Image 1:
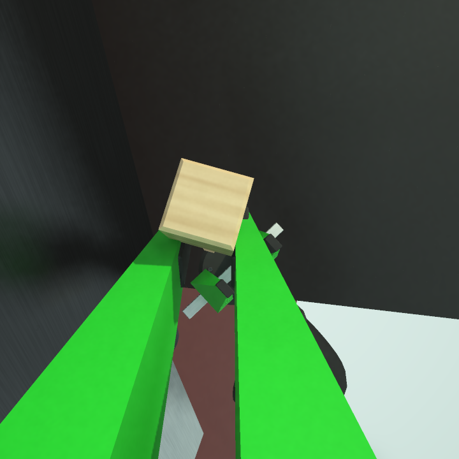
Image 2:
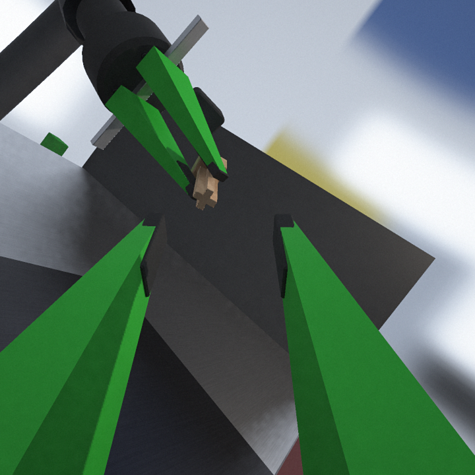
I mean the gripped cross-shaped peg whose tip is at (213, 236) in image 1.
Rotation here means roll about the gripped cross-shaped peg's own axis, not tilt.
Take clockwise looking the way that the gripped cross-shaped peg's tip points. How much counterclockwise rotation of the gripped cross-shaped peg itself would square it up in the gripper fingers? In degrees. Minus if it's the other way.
15

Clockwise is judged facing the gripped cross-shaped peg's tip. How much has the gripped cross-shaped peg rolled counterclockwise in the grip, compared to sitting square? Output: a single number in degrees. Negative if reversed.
15
